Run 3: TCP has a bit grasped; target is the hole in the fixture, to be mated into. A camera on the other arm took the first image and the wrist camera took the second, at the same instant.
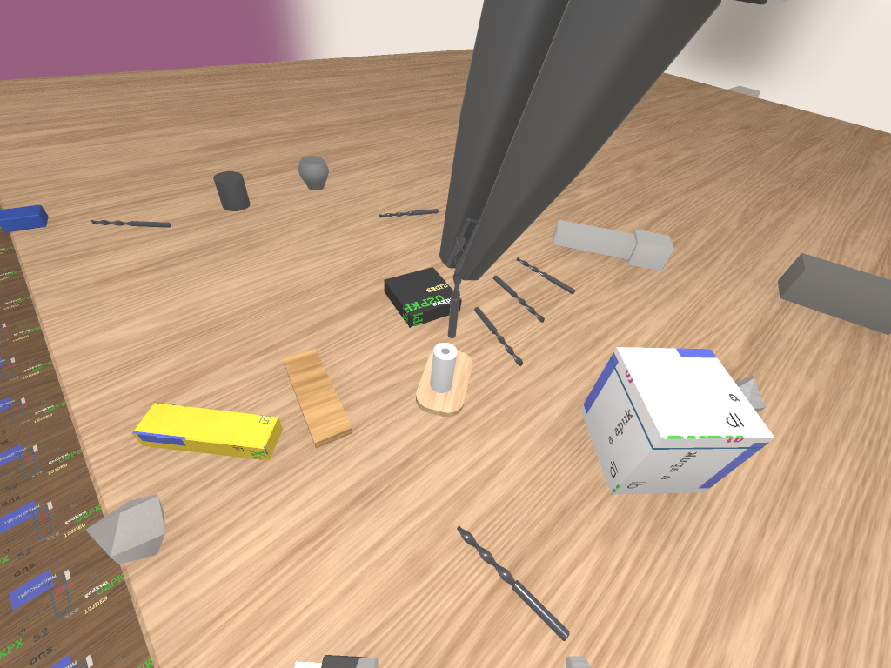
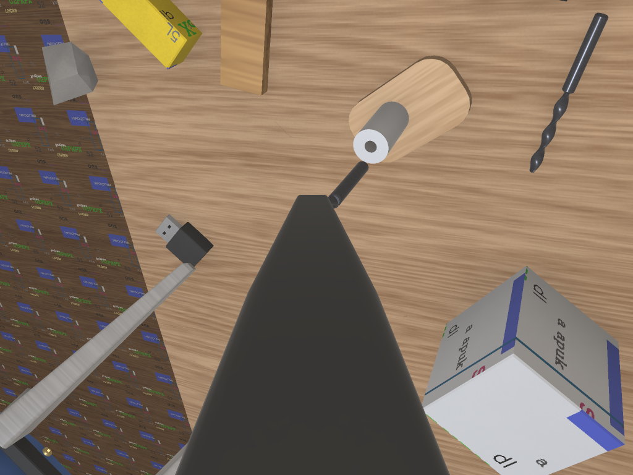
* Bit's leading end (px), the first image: [451, 336]
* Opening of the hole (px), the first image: [445, 351]
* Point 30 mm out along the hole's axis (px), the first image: [451, 306]
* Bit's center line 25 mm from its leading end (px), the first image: [455, 296]
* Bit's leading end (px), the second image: [363, 166]
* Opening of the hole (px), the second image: [370, 146]
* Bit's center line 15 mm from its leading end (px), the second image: [346, 186]
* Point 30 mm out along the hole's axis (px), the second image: [339, 187]
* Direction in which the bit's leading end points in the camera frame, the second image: [0.40, -0.49, 0.77]
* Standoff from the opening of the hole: 11.6 mm
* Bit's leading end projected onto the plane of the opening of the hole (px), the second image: [373, 151]
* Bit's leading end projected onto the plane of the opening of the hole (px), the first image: [449, 352]

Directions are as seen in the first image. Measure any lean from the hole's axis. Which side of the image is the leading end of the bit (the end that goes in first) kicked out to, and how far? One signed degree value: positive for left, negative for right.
-2°

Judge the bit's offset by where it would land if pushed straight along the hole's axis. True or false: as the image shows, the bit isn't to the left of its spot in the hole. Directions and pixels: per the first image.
True

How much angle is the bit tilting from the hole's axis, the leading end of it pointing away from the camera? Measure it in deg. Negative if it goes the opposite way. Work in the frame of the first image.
0

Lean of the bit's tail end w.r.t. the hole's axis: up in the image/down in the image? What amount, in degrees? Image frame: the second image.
1 deg up

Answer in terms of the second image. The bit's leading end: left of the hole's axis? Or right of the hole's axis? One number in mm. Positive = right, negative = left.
+1.3

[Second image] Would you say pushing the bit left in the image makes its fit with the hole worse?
No
